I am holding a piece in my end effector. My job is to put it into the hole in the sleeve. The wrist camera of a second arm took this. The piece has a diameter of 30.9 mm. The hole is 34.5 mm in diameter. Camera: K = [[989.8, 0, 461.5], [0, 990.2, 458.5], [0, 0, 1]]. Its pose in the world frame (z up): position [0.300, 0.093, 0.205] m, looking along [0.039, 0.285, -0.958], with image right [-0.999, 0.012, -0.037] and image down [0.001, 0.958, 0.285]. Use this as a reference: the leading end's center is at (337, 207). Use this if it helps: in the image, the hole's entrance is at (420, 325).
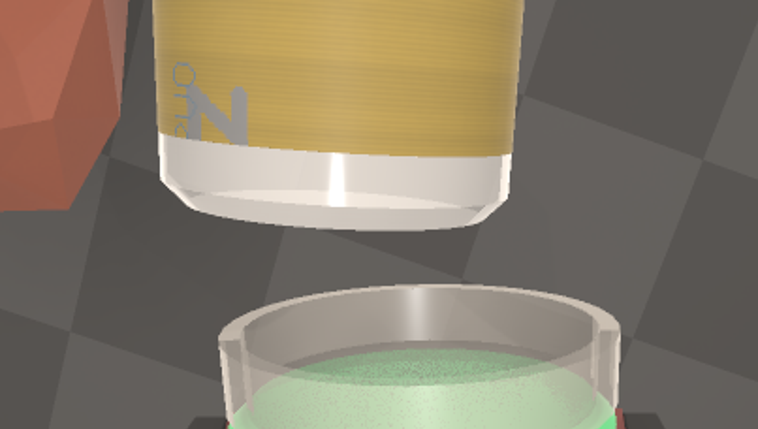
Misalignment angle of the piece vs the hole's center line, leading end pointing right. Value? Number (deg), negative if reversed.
-4.7
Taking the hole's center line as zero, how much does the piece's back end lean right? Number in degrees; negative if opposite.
4.7
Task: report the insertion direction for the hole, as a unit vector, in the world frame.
[0.00, 1.00, -0.09]
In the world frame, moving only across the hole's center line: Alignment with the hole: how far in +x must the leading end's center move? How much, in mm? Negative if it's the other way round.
-7
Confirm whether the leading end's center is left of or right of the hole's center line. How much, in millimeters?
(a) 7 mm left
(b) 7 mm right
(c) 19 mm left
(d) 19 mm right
a
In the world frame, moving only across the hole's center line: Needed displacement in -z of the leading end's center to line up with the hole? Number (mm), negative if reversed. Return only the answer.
2
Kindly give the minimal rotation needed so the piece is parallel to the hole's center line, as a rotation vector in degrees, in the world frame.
[-1, 0, 5]
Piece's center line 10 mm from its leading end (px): (339, 91)
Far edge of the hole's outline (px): (413, 288)
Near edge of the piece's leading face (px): (332, 229)
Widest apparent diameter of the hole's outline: 359 px
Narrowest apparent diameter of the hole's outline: 90 px
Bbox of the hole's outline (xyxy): [240, 288, 599, 378]
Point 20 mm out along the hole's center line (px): (413, 107)
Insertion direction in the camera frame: [0.02, 0.93, 0.37]
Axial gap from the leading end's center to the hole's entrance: 12 mm
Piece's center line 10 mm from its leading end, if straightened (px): (330, 91)
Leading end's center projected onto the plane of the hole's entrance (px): (345, 330)
